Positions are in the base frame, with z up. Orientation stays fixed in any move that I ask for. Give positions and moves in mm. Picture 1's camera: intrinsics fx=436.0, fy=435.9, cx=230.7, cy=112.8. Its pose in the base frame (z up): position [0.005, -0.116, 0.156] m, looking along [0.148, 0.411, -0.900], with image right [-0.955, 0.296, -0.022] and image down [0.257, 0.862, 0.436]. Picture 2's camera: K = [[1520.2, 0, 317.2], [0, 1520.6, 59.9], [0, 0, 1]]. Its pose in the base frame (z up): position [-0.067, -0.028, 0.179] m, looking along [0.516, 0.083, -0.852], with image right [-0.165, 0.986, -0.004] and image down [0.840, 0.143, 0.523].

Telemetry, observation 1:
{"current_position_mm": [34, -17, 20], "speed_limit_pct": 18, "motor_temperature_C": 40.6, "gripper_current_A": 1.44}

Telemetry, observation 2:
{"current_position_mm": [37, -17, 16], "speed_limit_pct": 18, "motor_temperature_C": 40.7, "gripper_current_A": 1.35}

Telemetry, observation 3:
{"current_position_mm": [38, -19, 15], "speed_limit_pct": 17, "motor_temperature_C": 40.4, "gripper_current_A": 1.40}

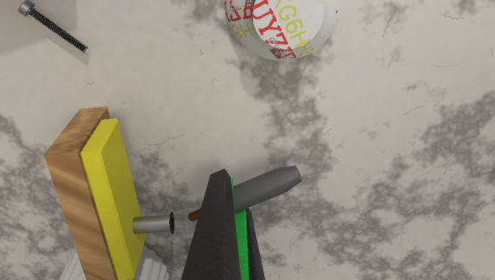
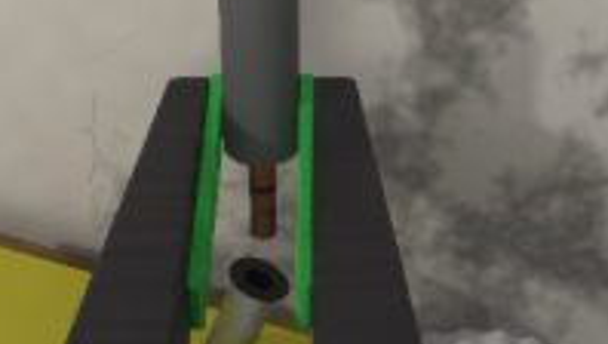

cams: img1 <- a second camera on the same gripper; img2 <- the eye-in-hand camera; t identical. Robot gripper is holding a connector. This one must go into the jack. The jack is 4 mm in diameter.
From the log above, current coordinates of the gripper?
[38, -19, 15]
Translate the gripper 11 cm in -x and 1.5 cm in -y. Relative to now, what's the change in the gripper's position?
[-110, -15, 0]
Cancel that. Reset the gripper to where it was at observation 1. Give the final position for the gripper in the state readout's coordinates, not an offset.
[34, -17, 20]
